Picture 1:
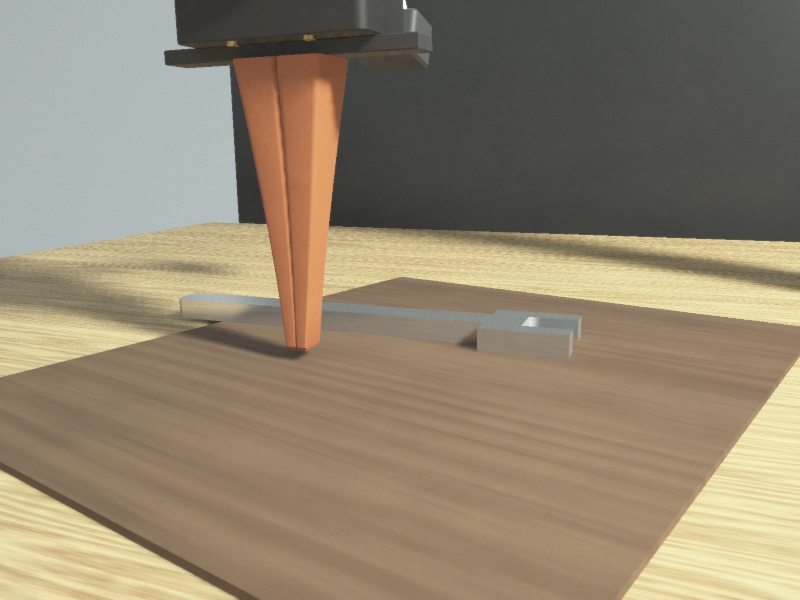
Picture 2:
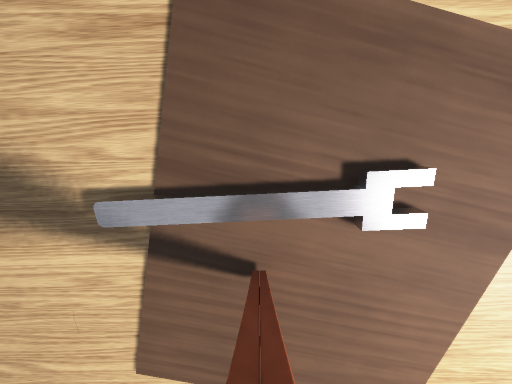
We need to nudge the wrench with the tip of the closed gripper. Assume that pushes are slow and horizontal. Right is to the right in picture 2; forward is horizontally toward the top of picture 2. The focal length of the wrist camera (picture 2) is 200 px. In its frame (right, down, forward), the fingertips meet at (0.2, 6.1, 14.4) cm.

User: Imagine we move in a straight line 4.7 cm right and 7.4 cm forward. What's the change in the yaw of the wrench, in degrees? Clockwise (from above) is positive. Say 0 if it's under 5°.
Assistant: -14

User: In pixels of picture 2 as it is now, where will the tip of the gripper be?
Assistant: (334, 175)

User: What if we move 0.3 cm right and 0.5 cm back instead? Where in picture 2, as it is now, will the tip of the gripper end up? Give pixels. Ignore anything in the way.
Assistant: (262, 281)
